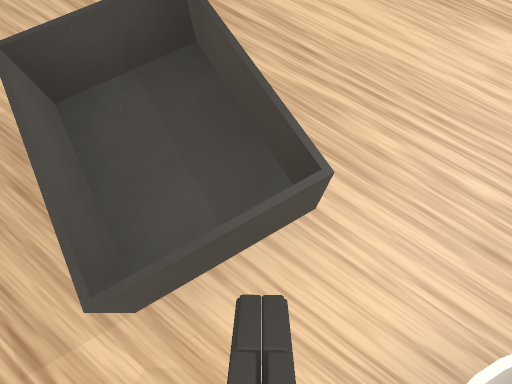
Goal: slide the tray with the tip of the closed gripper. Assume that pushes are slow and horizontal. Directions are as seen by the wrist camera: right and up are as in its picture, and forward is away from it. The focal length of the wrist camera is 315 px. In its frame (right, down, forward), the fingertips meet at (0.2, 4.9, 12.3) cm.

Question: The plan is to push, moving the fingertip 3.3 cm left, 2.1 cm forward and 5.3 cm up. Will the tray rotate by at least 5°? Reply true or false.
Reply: false

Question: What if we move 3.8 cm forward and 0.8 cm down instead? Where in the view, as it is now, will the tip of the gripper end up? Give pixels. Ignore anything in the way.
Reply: (260, 303)

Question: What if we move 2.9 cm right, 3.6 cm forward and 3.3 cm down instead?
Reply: (318, 354)

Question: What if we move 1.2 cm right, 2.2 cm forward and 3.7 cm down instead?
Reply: (287, 379)

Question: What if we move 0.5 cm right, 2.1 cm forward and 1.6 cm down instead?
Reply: (271, 335)
